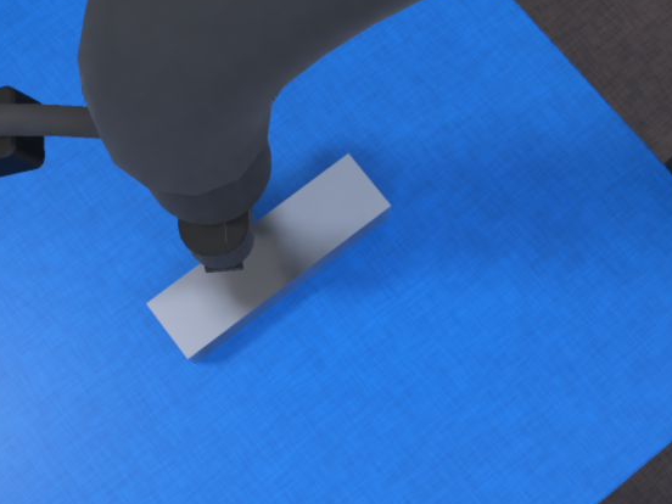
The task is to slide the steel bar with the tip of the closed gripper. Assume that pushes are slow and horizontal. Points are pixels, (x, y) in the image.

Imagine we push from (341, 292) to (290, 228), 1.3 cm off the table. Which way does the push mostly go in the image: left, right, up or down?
up

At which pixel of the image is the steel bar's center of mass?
(271, 259)

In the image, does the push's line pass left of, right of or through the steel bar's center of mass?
Right of it

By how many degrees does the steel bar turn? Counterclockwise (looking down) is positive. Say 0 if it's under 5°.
26
